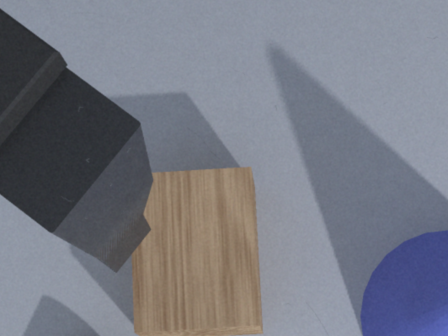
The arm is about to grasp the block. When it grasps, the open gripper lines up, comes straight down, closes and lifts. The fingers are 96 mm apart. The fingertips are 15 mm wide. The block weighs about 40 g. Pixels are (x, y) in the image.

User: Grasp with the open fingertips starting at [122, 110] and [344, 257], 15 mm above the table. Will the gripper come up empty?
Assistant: Yes
